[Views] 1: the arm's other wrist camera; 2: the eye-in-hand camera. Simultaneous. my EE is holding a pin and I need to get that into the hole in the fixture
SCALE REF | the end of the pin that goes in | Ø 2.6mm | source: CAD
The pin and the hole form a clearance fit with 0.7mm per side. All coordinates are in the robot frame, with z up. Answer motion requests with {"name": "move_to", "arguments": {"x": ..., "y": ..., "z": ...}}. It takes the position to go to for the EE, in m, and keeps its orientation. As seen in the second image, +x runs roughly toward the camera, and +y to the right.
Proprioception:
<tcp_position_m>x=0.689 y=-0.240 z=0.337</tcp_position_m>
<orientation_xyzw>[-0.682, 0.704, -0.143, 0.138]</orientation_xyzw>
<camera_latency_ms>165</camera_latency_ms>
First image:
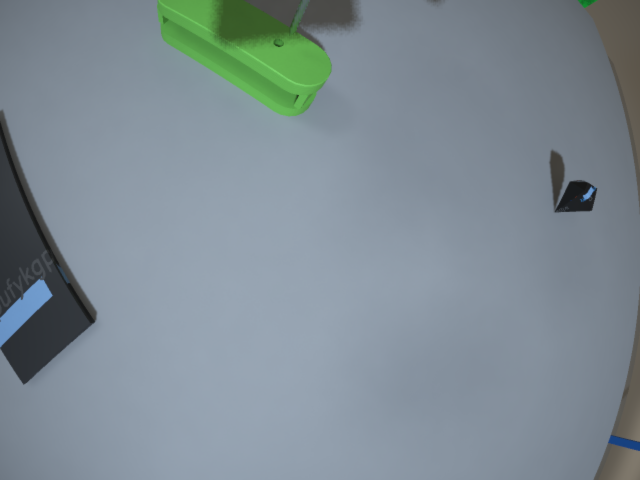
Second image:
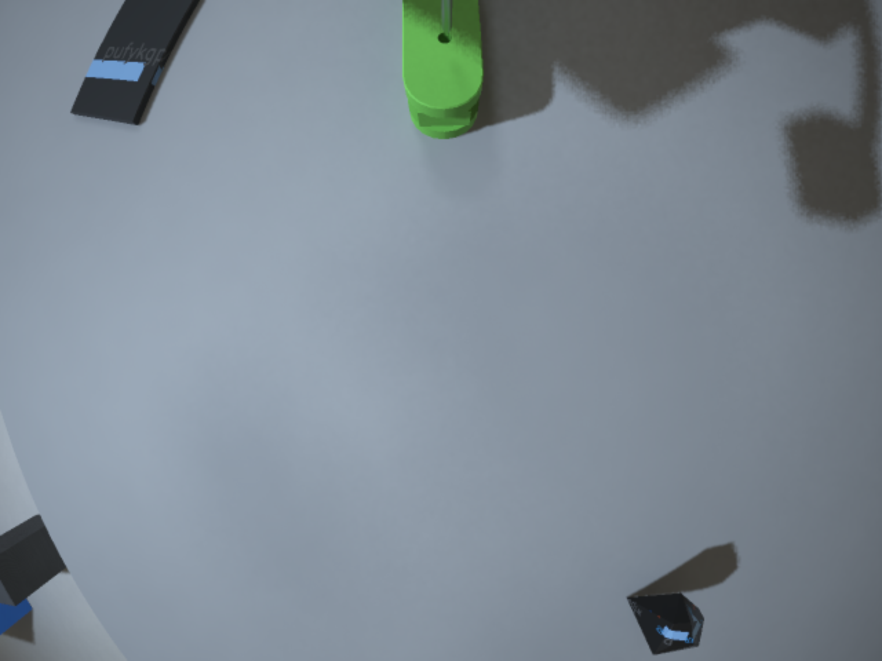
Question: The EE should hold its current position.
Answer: {"name": "move_to", "arguments": {"x": 0.689, "y": -0.240, "z": 0.337}}
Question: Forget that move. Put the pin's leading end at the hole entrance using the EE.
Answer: {"name": "move_to", "arguments": {"x": 0.686, "y": -0.240, "z": 0.331}}
